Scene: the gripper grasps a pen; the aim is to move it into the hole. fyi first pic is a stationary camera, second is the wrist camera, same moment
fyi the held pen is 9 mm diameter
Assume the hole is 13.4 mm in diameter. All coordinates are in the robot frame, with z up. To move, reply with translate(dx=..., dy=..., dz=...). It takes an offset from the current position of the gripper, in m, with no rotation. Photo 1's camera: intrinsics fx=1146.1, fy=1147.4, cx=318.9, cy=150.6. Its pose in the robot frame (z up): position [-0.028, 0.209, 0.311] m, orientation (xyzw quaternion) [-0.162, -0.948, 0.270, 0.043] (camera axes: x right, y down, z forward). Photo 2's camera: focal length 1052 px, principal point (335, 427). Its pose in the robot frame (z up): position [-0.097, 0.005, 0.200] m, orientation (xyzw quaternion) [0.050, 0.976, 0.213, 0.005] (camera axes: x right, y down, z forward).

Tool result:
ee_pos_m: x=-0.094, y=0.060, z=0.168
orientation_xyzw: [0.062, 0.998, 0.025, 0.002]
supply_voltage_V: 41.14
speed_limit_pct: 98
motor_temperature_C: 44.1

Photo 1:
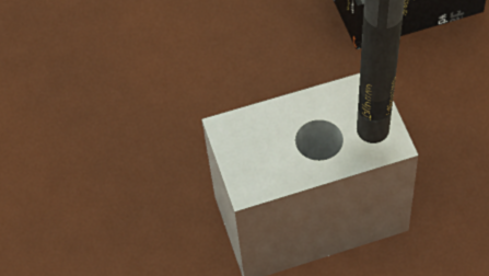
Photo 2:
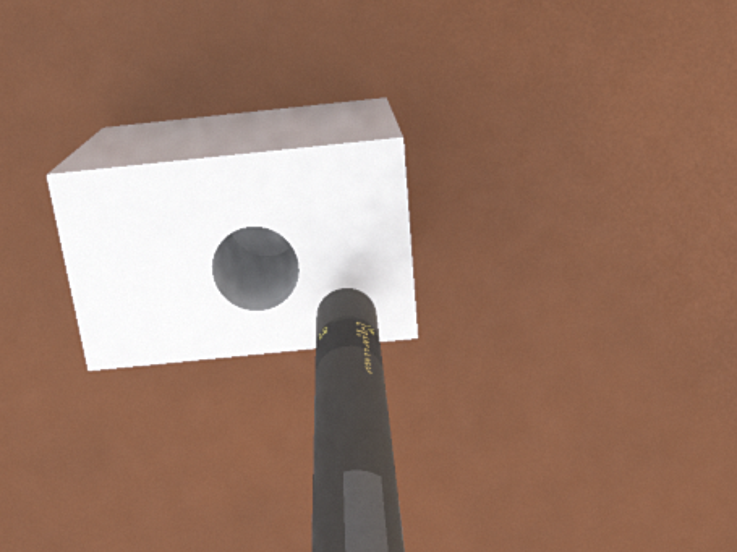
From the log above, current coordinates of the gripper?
x=-0.094, y=0.060, z=0.168
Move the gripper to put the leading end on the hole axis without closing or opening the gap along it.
translate(dx=0.013, dy=-0.006, dz=0.000)
